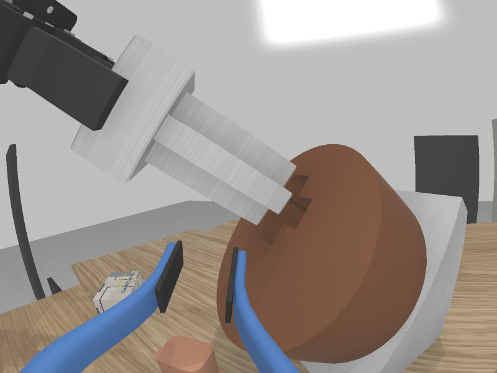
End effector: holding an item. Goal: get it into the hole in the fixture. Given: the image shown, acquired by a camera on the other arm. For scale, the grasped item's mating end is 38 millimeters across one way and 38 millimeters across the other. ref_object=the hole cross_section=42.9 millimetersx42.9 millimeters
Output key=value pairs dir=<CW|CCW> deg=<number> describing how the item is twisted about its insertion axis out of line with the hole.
dir=CW deg=13

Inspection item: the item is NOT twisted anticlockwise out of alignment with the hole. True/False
True

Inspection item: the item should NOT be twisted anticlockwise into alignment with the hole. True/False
False

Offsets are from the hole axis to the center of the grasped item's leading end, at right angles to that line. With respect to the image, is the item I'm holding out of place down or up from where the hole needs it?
up

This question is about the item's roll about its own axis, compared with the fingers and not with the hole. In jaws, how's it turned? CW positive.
-3°
